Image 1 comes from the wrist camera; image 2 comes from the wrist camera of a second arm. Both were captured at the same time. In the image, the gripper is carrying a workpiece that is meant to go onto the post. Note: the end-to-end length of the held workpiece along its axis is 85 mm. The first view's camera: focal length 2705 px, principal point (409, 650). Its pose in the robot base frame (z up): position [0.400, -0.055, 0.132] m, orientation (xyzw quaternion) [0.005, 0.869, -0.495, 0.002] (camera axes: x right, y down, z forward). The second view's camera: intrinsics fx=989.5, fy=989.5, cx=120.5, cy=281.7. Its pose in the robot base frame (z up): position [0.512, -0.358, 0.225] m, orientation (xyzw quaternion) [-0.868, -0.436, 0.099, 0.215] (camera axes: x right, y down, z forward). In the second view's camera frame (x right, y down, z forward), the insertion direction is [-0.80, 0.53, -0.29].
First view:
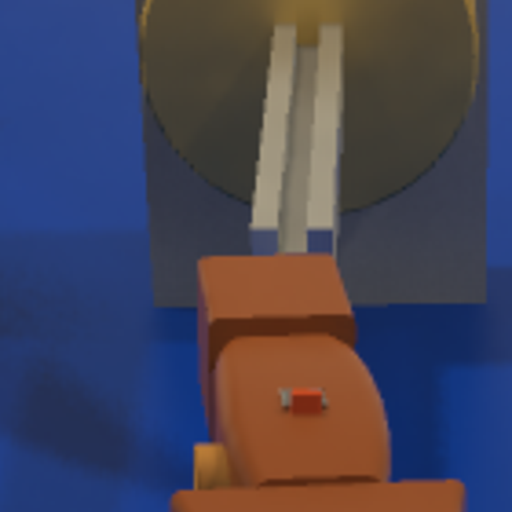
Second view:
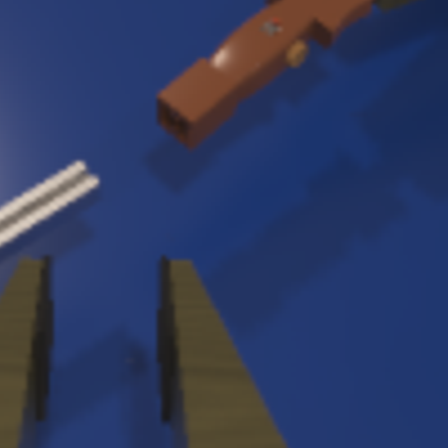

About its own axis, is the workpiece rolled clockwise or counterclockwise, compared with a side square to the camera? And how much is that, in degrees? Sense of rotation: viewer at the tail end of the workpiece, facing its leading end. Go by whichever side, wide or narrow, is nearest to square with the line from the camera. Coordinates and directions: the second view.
Hard to tell from this view: somewhere between 34° clockwise and 7° counterclockwise. I'd look again from closer, or from another side.
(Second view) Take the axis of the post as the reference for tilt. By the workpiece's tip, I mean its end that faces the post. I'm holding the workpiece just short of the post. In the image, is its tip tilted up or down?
Down
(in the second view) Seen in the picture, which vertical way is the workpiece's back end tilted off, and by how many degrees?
Up, 8°
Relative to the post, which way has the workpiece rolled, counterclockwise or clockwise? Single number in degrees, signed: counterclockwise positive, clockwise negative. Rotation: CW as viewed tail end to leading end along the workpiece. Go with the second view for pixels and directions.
-2
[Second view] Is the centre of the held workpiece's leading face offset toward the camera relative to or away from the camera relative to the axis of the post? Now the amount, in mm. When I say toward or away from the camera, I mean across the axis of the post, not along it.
4.8 mm toward
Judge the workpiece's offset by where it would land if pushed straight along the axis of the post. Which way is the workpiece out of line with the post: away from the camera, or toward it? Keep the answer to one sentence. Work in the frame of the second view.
It is out of line toward the camera.
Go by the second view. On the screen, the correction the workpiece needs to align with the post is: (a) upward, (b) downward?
(b) downward
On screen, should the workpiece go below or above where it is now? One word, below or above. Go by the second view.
below
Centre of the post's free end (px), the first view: (292, 266)
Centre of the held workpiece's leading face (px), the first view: (266, 320)
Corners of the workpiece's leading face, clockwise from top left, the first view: (196, 256), (335, 252), (334, 382), (199, 386)
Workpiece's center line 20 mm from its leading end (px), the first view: (288, 409)
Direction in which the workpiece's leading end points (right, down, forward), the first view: [-0.13, -0.45, 0.88]
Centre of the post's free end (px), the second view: (90, 180)
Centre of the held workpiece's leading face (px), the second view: (174, 123)
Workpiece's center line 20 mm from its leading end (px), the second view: (233, 72)
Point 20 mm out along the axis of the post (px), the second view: (159, 138)
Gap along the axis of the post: 22.8 mm
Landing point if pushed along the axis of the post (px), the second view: (93, 173)
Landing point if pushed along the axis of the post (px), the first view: (276, 218)
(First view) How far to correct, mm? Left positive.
-1.9 mm
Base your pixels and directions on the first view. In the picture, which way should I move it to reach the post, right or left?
right
